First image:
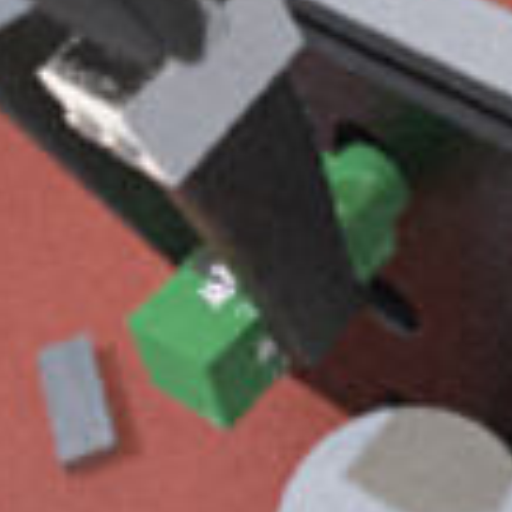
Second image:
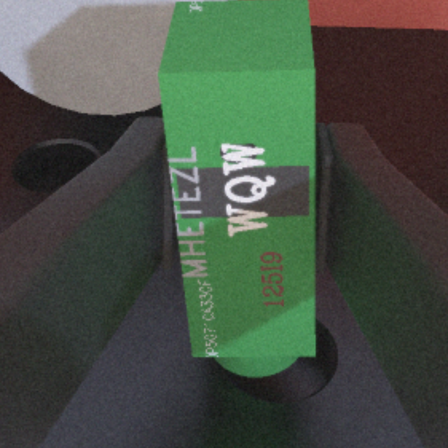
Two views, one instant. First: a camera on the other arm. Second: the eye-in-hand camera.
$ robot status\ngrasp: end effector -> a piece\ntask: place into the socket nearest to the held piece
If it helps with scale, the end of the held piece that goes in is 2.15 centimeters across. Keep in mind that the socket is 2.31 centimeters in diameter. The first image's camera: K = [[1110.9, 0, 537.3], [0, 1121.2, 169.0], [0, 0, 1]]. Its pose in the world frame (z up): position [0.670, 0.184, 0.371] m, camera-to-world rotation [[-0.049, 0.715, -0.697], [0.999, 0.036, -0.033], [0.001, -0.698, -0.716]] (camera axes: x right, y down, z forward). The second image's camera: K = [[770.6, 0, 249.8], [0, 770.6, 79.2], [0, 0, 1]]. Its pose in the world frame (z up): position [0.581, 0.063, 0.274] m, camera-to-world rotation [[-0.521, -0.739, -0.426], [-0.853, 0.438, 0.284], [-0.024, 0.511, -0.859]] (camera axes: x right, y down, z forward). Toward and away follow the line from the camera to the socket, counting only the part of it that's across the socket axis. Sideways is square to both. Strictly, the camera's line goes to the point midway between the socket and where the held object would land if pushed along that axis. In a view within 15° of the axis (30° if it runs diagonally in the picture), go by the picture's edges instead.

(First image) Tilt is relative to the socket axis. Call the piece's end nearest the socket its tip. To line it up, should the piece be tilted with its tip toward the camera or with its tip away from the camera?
Tilt it 2.2° with its tip toward the camera.
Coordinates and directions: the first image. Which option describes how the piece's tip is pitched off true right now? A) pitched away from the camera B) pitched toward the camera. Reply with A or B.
A
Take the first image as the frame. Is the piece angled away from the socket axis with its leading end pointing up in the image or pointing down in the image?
up
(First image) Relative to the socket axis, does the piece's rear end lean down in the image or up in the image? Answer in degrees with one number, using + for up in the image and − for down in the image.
-2.9
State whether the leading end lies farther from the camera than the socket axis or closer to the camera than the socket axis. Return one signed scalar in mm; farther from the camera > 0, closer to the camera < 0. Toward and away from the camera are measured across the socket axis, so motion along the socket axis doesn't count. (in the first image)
-1
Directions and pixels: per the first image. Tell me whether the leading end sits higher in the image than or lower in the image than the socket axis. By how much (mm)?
lower, 5 mm
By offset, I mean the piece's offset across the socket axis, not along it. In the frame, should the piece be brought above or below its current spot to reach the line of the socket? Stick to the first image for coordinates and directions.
Above
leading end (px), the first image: (376, 176)
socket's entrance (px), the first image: (367, 159)
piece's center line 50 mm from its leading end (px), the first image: (246, 308)
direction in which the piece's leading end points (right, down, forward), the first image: [0.53, -0.61, 0.60]
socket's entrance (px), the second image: (279, 351)
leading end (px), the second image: (256, 336)
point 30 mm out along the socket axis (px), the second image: (284, 245)
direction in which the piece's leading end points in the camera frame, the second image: [0.04, 0.86, 0.51]
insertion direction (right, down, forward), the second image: [-0.02, 0.86, 0.51]
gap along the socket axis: 2 mm
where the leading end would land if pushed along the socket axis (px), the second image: (256, 343)
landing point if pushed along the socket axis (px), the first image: (381, 172)
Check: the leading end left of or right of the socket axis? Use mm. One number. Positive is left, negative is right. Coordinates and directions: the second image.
5
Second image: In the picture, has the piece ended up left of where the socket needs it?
Yes
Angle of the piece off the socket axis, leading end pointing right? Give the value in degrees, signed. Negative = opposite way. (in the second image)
3.6
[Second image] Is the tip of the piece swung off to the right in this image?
Yes.
